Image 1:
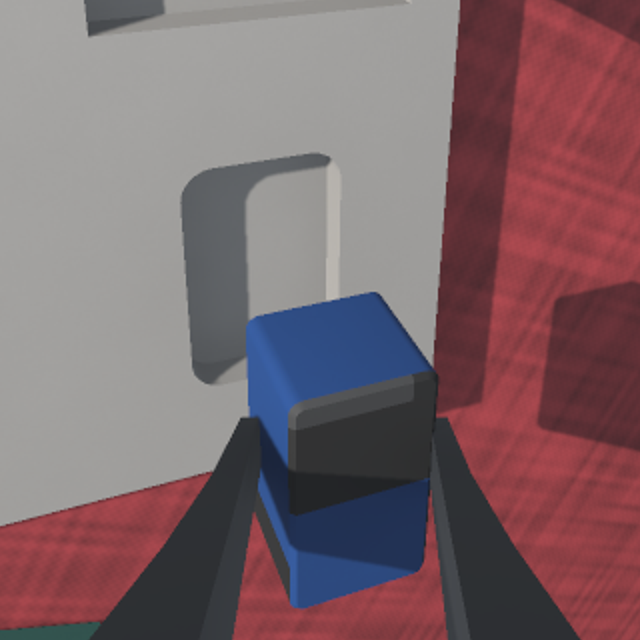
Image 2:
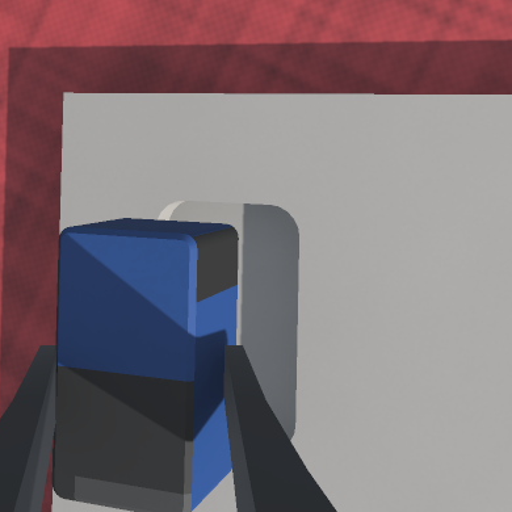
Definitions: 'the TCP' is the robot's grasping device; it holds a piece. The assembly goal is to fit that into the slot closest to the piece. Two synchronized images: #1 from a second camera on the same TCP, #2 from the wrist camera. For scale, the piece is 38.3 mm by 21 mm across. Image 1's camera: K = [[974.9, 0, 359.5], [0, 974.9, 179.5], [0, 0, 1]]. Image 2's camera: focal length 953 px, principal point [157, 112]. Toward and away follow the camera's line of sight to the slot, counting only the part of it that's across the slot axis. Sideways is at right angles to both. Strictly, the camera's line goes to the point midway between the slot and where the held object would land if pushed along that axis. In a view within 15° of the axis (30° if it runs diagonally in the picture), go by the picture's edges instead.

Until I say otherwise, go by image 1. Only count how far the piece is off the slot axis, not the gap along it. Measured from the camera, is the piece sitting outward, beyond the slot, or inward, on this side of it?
Outward
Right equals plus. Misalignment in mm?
-3.0 mm
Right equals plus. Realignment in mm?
3.0 mm
